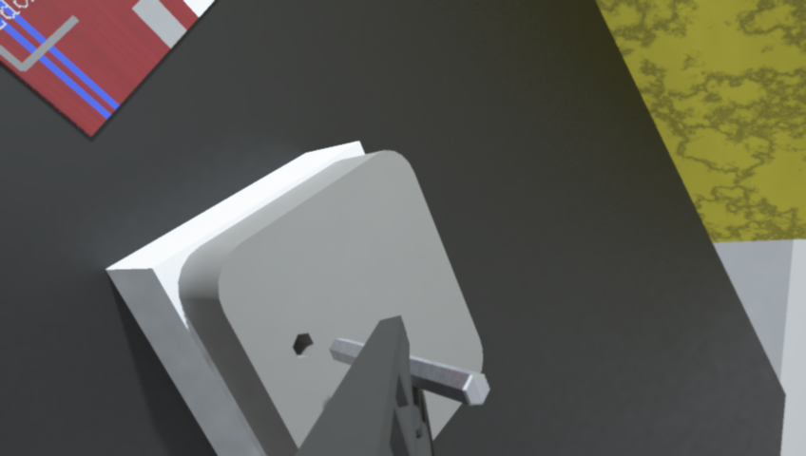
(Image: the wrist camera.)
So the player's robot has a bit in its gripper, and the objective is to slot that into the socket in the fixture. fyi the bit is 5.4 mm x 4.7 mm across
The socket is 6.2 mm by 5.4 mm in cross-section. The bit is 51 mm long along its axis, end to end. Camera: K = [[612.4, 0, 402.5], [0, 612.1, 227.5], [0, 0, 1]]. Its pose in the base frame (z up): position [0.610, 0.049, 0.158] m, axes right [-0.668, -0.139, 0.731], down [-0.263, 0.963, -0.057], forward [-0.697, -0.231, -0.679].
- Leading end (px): (339, 349)
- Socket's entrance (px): (303, 345)
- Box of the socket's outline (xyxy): [293, 333, 313, 357]
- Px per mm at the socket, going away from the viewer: 3.4
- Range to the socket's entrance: 14.7 cm
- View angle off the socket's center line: 38°
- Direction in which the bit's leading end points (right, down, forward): [-0.51, 0.05, 0.86]
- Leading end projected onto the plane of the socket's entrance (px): (315, 346)
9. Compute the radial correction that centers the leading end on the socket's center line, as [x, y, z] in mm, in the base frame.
[3.6, 0.3, 0.0]
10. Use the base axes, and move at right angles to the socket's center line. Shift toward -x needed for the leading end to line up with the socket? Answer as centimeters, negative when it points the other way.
-0.36
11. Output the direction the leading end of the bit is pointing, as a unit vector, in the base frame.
[-0.27, -0.08, -0.96]
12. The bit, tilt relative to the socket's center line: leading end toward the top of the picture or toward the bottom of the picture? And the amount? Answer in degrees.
4° up
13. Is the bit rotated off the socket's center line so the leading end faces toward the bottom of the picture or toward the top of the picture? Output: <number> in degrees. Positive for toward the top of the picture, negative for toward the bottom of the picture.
4
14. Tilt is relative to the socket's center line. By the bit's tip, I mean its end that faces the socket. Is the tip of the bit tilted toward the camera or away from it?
away
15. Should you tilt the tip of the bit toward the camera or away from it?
toward
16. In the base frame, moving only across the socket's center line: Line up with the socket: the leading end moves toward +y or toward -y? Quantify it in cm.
0.03 cm +y
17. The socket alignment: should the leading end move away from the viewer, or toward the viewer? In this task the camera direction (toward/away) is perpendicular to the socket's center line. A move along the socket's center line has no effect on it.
Toward
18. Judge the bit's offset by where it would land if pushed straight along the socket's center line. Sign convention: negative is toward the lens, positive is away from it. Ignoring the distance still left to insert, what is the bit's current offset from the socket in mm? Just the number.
3.7
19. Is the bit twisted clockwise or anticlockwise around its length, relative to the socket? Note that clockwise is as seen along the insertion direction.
Clockwise
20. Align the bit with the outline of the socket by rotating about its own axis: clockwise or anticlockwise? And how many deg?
6° anticlockwise
